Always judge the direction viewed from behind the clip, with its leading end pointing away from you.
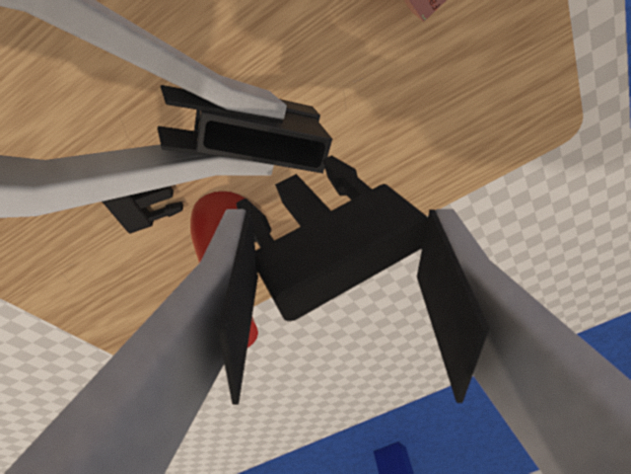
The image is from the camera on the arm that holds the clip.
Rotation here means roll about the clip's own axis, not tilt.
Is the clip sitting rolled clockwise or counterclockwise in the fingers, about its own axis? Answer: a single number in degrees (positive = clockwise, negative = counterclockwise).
-16

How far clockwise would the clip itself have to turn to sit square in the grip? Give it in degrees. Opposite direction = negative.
16
